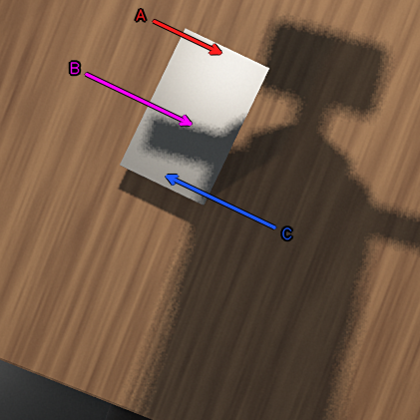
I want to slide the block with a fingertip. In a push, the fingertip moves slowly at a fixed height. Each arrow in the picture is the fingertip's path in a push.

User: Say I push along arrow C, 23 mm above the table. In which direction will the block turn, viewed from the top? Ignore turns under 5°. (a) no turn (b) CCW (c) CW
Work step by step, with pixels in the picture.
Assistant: The push goes from (274, 227) to (167, 176).
In the picture, it goes mostly left.
The center of mass is at (193, 121).
The push's line passes below the center of mass.
Pushing left, below the center of mass, turns it clockwise.
Answer: c
